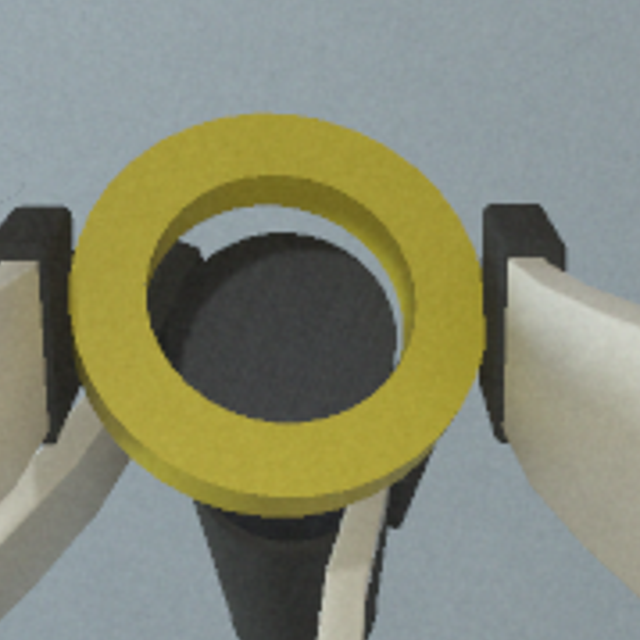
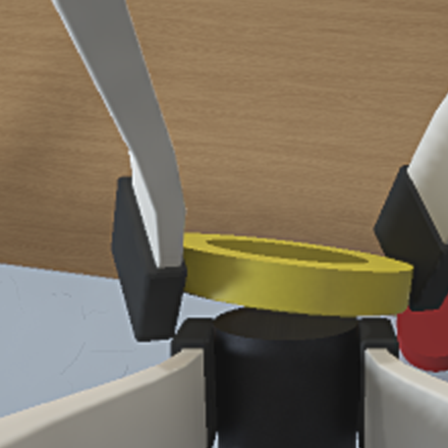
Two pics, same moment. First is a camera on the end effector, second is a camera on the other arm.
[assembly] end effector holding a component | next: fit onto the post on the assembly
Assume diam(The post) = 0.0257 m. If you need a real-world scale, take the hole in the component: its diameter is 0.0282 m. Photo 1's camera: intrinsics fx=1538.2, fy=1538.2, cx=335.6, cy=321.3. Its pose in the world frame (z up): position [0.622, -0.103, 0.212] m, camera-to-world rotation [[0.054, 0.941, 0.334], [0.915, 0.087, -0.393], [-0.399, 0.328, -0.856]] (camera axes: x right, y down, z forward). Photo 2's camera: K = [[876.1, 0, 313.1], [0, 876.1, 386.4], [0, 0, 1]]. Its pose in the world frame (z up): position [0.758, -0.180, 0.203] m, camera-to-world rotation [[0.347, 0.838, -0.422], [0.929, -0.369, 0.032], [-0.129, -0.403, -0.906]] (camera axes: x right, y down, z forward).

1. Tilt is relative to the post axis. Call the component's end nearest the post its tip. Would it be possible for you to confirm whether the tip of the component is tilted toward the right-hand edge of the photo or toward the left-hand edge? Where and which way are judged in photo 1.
It is tilted toward the left-hand edge.
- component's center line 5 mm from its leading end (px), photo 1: (280, 303)
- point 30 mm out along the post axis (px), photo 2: (284, 144)
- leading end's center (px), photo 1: (274, 322)
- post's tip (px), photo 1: (281, 337)

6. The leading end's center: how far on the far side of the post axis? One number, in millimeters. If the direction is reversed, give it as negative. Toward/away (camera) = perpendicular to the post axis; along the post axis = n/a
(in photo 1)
-0.1
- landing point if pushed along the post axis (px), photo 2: (283, 320)
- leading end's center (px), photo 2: (283, 292)
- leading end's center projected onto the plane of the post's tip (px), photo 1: (276, 339)
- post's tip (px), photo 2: (286, 320)
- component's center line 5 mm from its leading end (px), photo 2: (286, 263)
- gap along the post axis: 5.2 mm
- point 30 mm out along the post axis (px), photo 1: (271, 222)
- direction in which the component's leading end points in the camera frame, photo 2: [-0.12, 0.96, 0.23]

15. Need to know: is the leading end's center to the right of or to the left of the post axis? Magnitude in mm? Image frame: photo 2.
left, 0.5 mm

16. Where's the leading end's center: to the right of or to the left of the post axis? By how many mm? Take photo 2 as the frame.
left, 0.5 mm
